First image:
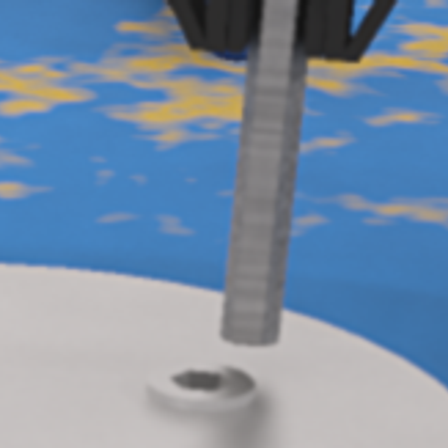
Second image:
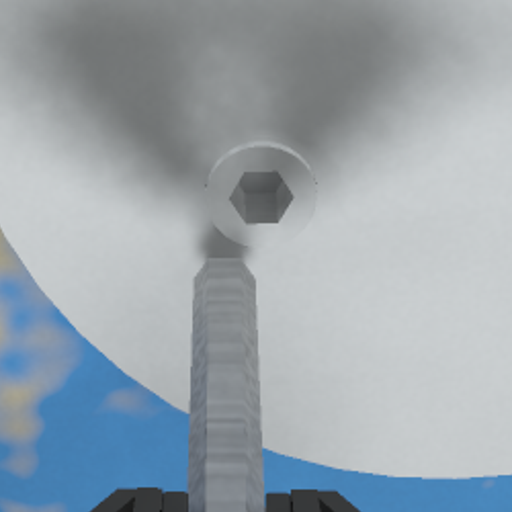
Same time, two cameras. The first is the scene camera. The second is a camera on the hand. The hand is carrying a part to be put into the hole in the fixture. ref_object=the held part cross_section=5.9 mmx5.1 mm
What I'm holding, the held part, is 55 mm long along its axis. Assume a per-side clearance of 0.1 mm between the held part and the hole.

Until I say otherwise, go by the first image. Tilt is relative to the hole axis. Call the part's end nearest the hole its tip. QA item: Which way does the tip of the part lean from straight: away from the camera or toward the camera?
The tip leans 11° toward the camera.
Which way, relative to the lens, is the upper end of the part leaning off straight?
Away from the lens
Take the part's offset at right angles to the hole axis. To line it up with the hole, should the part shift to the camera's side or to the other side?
the camera's side
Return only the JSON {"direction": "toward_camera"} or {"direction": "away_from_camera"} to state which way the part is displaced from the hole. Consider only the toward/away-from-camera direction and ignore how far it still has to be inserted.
{"direction": "away_from_camera"}
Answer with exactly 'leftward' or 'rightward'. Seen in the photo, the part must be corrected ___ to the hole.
leftward
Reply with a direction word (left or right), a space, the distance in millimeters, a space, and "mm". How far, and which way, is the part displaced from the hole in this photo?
right 4.4 mm
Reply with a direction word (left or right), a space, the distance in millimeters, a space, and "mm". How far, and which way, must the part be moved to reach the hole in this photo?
left 4.4 mm
